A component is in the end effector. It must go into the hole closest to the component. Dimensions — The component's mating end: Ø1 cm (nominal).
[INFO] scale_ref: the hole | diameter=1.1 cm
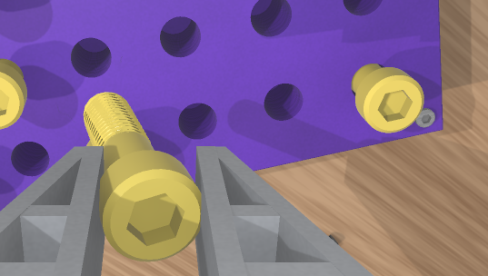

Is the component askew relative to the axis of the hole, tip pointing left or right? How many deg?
Left, 10°
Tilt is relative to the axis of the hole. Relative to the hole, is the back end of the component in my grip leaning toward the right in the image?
Yes
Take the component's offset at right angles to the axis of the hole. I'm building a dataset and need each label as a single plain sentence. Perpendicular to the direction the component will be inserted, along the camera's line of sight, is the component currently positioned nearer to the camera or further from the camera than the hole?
It is positioned nearer to the camera.
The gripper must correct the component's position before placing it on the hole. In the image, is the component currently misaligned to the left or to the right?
To the right
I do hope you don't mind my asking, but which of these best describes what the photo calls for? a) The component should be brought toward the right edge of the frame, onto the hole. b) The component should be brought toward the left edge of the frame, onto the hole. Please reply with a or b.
b
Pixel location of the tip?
x=106, y=114
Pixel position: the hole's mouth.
x=91, y=58
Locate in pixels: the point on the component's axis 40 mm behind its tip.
x=147, y=202
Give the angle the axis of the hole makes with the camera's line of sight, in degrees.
16°
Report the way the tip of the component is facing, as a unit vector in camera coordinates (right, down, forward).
[-0.21, -0.45, 0.87]
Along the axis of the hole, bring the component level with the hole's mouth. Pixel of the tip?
x=109, y=48
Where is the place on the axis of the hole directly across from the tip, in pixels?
x=82, y=126
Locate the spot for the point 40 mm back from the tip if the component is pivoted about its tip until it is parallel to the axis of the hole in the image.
x=102, y=204
